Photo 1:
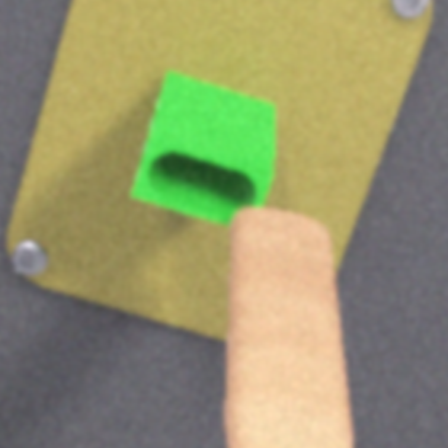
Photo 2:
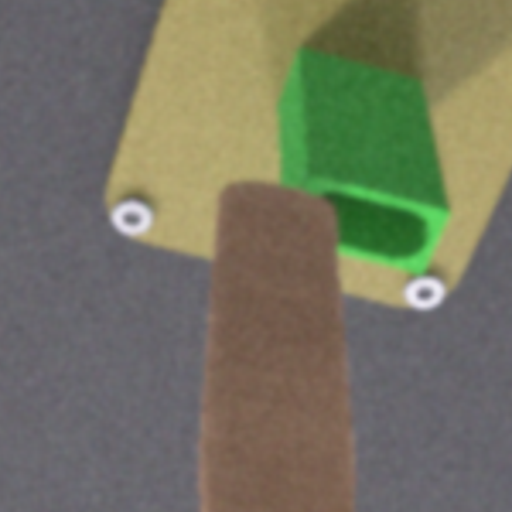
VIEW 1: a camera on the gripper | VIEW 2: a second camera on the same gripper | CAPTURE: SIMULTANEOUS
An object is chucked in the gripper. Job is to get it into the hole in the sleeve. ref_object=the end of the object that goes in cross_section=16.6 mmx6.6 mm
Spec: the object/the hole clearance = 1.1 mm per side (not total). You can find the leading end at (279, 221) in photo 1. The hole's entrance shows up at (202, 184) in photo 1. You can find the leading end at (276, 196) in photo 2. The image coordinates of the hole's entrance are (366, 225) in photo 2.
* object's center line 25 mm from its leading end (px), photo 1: (283, 295)
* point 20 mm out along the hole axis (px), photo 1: (196, 229)
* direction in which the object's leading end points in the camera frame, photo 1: [-0.02, -0.47, 0.88]
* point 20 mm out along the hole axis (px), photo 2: (377, 311)
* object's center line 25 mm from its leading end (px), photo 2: (276, 291)
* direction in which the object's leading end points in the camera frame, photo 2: [0.02, -0.45, 0.89]
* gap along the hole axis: 1 mm
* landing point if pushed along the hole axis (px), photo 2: (276, 191)
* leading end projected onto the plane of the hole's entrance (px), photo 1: (279, 218)

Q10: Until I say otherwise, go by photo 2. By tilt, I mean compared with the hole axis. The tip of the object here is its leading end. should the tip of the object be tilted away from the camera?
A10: no

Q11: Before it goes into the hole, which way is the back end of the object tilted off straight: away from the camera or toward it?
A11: The back end is tilted 5° toward the camera.

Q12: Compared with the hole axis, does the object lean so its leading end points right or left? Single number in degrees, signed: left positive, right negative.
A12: -1

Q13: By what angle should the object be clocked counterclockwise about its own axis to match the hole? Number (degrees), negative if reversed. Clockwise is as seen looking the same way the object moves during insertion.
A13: -4

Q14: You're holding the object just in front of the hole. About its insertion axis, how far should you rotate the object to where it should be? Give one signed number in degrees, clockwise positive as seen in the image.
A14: +4°

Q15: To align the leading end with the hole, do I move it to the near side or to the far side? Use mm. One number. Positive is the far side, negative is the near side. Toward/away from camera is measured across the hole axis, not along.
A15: 7

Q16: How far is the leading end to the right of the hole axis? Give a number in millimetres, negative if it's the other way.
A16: -12

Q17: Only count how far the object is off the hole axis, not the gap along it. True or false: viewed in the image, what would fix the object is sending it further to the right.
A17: True
